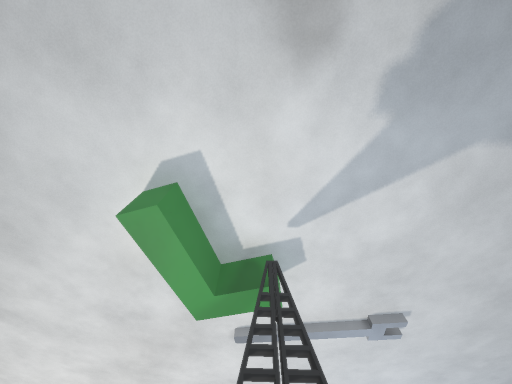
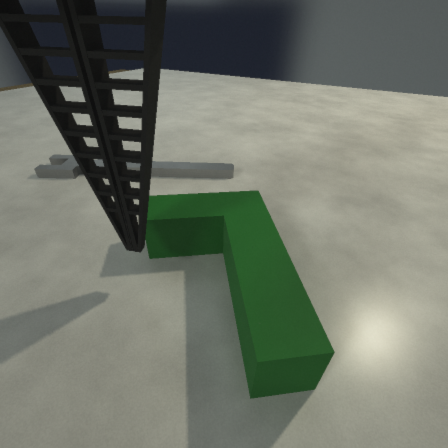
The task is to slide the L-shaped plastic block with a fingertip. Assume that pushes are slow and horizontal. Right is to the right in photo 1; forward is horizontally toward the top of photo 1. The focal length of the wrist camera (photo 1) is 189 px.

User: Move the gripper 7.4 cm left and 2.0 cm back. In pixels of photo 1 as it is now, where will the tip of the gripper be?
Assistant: (178, 279)

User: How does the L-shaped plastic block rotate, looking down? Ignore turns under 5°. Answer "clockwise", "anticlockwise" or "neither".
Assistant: neither

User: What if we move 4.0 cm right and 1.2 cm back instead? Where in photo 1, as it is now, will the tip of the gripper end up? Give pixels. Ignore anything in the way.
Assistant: (322, 273)
